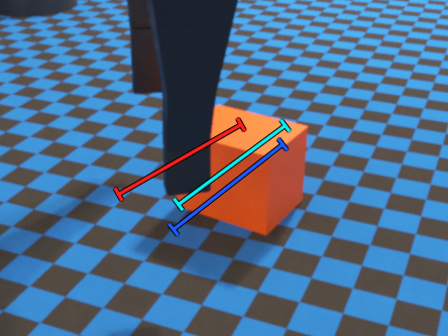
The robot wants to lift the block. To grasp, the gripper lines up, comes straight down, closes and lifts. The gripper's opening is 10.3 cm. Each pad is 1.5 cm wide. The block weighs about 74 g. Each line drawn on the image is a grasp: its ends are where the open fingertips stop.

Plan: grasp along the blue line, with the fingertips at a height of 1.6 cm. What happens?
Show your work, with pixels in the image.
Open fingertips: [173, 229] and [282, 144]
Way in: clear.
The fingers overlap it by 2.5 cm from their tips.
Width at the pads: 3.9 cm
Once gripped, the pads press on it head-on.
Weight: about 74 g
Center of mass: [241, 166], 0.1 cm horizontally from the middle of where it's gripped
The pads can hold that.
Answer: It's held firmly, and lifts cleanly.
